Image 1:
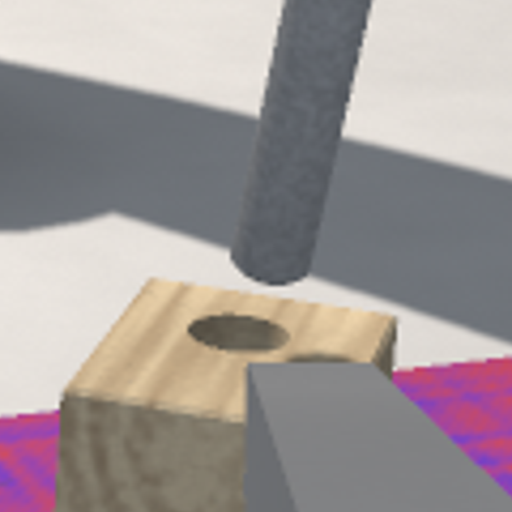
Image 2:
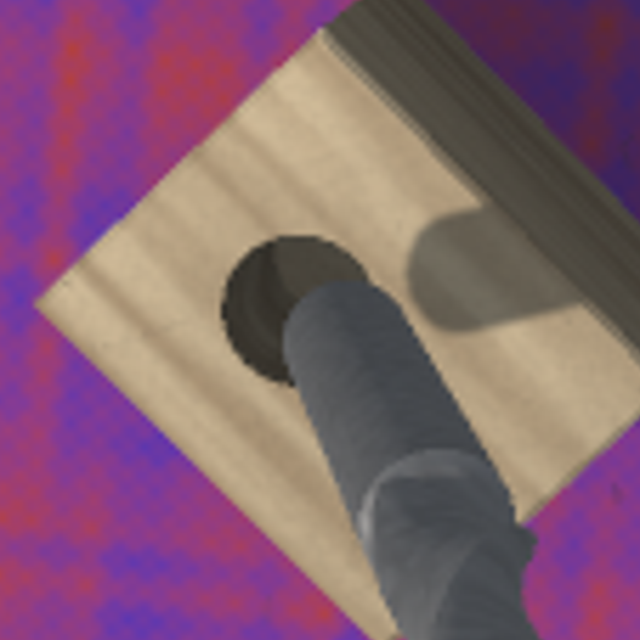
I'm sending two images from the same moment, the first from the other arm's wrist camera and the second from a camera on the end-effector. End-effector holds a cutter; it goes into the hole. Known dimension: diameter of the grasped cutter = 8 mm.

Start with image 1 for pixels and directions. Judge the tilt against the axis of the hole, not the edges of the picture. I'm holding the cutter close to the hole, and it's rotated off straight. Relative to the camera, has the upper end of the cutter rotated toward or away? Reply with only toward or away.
toward

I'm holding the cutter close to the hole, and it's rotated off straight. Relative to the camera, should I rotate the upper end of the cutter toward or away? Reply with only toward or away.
away

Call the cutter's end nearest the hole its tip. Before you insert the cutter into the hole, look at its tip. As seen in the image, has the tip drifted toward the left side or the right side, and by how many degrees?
The left side, 7 degrees

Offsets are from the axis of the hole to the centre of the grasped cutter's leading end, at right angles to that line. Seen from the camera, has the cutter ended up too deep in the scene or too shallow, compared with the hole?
Too shallow

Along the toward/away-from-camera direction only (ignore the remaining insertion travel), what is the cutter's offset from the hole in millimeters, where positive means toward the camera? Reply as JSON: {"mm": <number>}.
{"mm": 3.3}
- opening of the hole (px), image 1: (239, 333)
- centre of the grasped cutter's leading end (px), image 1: (268, 267)
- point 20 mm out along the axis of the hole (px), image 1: (253, 144)
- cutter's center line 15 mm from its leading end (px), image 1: (297, 138)
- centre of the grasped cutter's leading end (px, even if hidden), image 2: (345, 338)
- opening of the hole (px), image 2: (300, 311)
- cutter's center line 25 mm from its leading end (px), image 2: (398, 444)
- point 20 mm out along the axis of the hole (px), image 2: (251, 378)
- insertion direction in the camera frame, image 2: [0.01, -0.18, 0.98]
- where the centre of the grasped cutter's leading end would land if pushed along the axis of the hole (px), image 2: (361, 311)
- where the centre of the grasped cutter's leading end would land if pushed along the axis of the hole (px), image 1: (262, 347)
